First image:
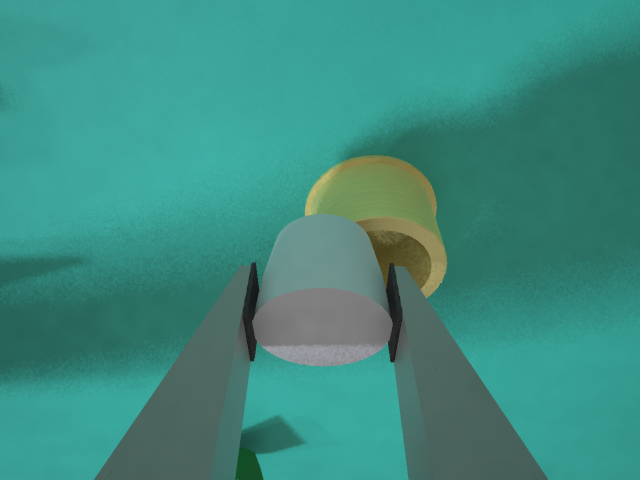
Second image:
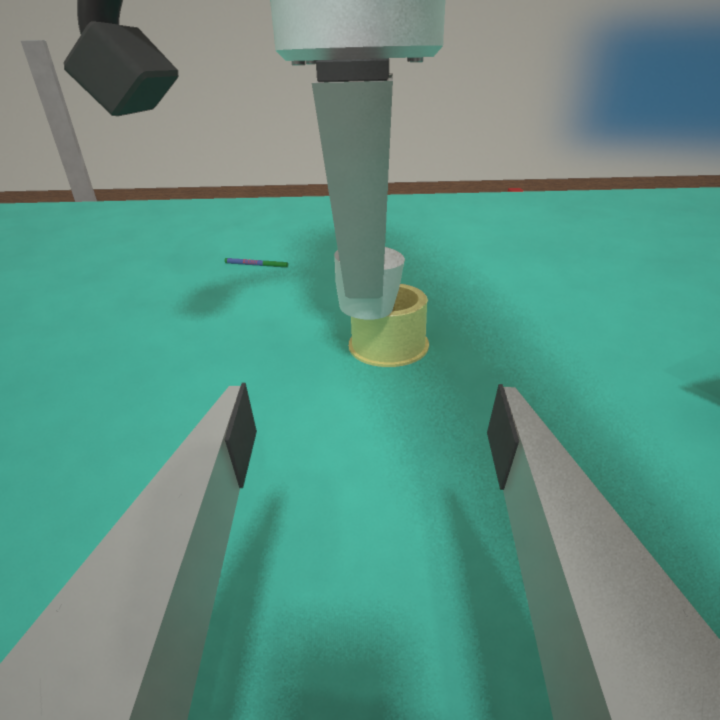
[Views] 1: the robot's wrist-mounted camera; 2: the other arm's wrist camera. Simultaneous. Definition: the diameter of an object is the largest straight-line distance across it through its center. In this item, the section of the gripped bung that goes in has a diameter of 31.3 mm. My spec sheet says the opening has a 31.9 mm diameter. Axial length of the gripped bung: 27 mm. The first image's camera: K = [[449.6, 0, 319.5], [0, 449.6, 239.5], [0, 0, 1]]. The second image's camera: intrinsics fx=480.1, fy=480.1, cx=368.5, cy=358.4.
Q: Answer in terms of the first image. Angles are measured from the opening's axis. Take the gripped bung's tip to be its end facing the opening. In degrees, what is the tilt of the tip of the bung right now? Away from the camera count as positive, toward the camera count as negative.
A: -5°

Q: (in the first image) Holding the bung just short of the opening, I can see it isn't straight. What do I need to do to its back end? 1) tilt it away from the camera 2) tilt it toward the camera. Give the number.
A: 2

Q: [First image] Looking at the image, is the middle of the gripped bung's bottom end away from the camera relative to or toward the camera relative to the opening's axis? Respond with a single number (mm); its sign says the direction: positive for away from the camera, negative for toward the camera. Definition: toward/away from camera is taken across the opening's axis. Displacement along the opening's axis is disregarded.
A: -13

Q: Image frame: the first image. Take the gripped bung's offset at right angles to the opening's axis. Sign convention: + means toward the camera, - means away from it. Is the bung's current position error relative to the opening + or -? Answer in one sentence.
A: The error is +.

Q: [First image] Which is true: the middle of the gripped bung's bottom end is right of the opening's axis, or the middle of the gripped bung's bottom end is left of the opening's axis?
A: left
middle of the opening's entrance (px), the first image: [377, 271]
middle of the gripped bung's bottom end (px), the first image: [323, 249]
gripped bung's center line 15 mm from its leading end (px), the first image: [322, 292]
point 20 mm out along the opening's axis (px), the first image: [384, 324]
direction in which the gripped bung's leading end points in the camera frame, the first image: [0.01, -0.72, 0.70]
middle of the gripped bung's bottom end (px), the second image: [366, 307]
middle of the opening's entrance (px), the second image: [388, 298]
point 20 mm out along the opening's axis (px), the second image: [388, 262]
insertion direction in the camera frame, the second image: [0.02, 0.85, 0.53]
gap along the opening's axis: 3 mm
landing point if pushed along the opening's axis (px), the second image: [366, 311]
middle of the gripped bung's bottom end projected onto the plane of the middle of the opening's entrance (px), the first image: [323, 242]
